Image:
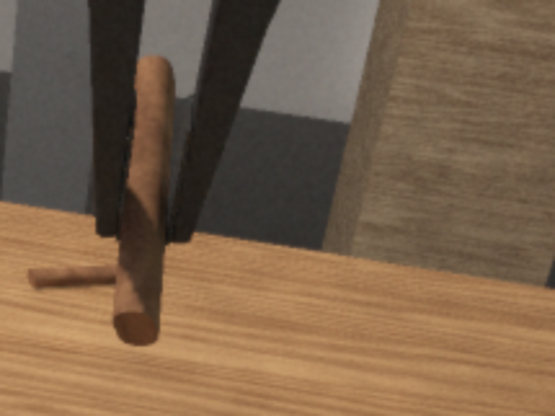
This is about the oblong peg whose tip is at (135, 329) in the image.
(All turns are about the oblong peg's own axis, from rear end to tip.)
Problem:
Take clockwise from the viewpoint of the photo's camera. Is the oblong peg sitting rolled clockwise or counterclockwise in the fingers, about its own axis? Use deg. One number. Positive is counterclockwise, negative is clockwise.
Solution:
16
